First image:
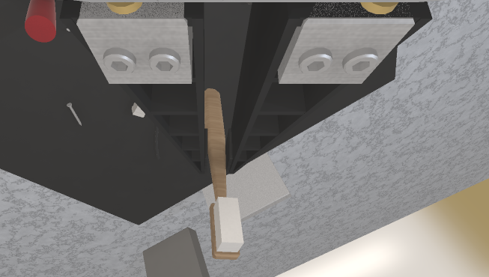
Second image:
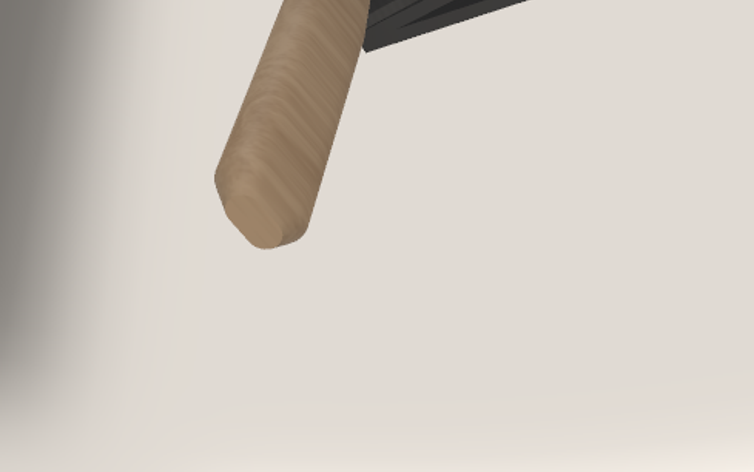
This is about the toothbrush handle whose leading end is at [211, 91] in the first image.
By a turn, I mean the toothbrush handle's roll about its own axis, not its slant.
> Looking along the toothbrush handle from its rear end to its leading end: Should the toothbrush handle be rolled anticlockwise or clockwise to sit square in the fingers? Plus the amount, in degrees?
11° anticlockwise

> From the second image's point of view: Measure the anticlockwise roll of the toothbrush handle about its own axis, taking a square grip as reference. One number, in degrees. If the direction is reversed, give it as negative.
11
